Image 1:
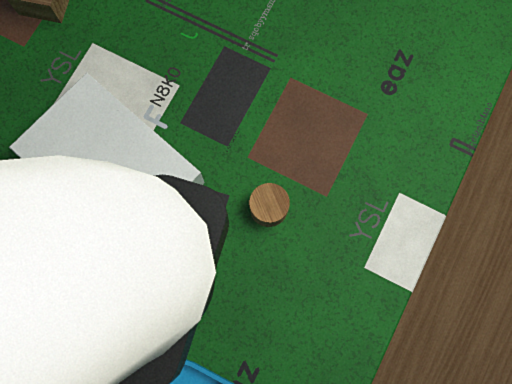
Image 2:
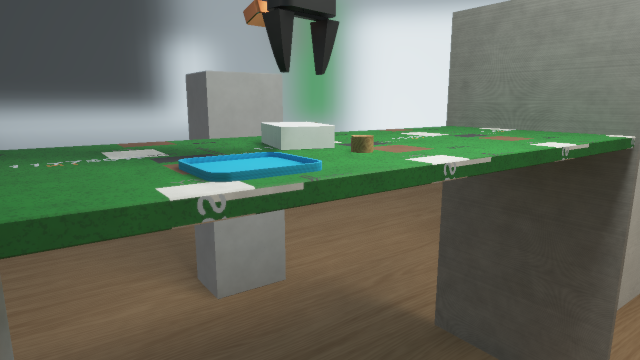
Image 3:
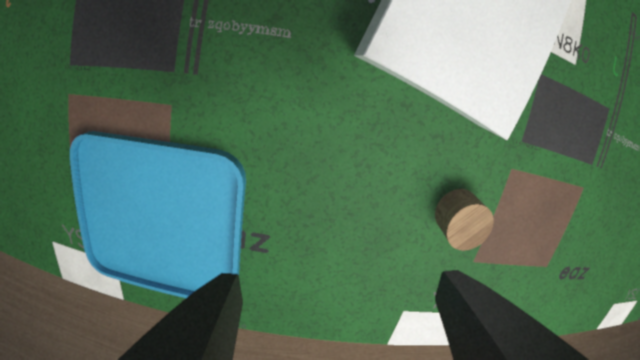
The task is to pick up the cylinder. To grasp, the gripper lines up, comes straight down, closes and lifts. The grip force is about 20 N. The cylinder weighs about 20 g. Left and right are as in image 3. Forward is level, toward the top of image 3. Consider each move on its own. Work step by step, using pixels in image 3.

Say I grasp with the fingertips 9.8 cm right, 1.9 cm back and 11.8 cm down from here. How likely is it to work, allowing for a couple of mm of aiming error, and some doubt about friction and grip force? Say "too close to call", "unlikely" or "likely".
Open fingertips: (414, 195) and (497, 194)
Their height above the table: 1.3 cm
Way in: clear.
The fingers overlap it by 1.5 cm from their tips.
They meet a corner or a slope.
That's too steep for friction to hold.
Answer: unlikely

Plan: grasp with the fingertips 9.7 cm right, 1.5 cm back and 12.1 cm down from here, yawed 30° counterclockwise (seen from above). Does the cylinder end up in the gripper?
Open fingertips: (416, 210) and (495, 167)
Their height above the table: 1.0 cm
Way in: clear.
The fingers overlap it by 1.8 cm from their tips.
They only catch its edge, so the first finger pushes it aside.
Answer: No

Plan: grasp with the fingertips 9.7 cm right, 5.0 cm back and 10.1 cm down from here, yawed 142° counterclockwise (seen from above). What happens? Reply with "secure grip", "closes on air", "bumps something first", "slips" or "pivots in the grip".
Open fingertips: (429, 217) and (482, 263)
Their height above the table: 3.0 cm
Way in: clear.
Between the pads: nothing. They close 0.2 cm short of it.
Answer: closes on air
